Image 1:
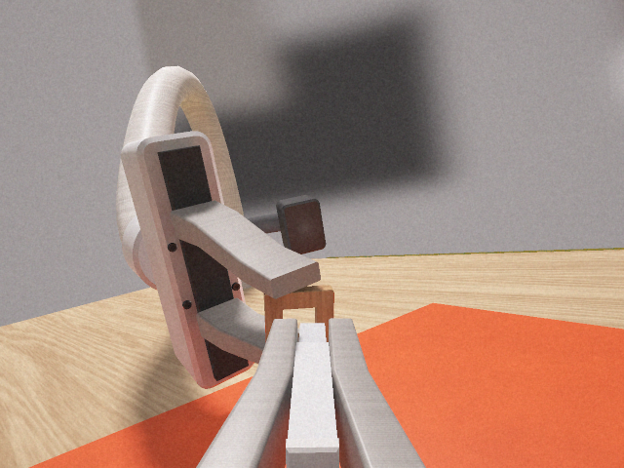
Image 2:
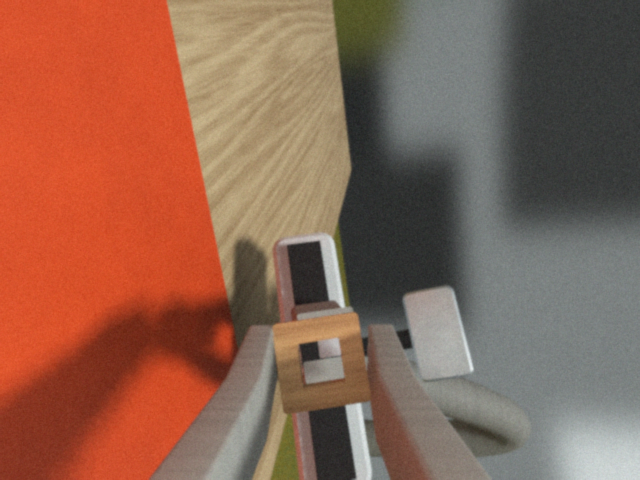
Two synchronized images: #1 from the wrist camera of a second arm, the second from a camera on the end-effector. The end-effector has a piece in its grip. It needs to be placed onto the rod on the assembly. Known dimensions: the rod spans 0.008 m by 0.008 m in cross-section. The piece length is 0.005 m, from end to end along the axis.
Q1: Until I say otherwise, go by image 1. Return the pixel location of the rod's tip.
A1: [312, 334]
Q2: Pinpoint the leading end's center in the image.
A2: [300, 324]
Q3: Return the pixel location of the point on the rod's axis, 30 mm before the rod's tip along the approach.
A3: [312, 304]
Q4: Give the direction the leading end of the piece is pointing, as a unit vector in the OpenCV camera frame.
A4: [0.13, 0.24, -0.96]
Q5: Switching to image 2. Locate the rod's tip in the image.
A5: [330, 344]
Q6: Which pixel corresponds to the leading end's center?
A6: [321, 360]
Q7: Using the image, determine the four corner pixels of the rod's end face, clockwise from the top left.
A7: [316, 333], [339, 330], [343, 354], [320, 358]
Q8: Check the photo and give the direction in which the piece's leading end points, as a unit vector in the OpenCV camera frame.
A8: [0.02, 0.14, 0.99]
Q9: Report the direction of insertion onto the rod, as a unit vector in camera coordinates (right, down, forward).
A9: [0.12, 0.26, 0.96]
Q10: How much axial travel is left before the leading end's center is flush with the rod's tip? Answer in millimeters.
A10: 14.3 mm
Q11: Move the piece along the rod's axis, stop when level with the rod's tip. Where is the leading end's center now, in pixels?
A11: [326, 359]
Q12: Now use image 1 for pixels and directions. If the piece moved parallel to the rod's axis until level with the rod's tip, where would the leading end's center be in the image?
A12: [298, 340]
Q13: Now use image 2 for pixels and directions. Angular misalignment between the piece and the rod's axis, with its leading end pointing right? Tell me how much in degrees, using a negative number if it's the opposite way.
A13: -6
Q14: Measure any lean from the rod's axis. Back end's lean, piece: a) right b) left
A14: a
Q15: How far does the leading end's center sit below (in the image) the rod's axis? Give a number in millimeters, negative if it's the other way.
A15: 4.8
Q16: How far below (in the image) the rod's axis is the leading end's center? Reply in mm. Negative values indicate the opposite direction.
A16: 4.8
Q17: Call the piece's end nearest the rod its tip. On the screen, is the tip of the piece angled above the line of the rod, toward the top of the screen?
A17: Yes
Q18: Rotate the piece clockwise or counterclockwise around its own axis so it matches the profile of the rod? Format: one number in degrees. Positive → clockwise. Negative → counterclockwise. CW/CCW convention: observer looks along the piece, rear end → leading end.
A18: 0
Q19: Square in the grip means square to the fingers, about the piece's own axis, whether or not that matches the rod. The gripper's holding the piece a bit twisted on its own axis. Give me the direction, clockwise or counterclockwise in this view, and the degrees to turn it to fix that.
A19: Clockwise, 8°
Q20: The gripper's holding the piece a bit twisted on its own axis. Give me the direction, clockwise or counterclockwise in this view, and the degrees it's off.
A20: Counterclockwise, 8°
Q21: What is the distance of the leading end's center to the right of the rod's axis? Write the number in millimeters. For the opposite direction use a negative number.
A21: -1.3
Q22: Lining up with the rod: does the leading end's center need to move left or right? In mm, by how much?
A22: Right, 1.3 mm
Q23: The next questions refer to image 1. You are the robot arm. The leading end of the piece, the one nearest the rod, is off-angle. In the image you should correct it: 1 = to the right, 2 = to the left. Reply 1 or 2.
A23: 2
